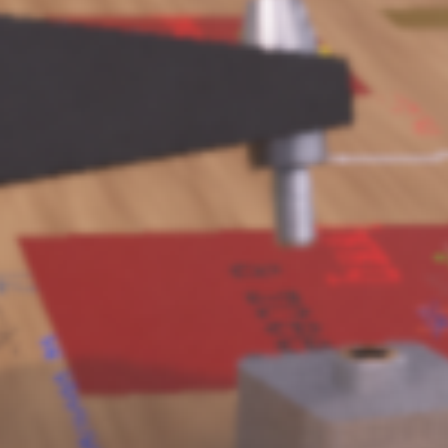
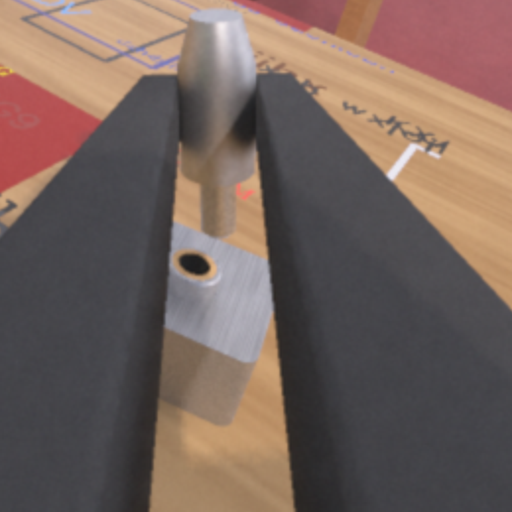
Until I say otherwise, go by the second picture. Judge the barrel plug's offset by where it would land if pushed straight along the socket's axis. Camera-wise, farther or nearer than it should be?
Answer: Nearer

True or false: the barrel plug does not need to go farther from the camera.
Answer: False

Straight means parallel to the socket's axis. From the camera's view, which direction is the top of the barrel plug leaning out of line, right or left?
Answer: Left

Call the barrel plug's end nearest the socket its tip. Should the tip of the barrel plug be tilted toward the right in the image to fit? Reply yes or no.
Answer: no
